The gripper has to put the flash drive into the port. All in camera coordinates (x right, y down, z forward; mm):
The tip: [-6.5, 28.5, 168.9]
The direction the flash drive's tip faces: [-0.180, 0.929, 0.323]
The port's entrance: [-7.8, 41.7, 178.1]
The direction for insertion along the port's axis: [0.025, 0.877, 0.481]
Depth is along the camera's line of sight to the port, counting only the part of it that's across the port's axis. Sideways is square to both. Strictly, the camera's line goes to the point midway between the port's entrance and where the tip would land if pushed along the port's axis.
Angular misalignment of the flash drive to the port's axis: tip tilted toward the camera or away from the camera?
toward

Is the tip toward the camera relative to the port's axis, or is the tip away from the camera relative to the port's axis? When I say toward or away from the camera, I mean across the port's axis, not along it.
toward

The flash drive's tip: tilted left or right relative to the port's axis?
left

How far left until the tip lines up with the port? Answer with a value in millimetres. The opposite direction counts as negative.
1.6
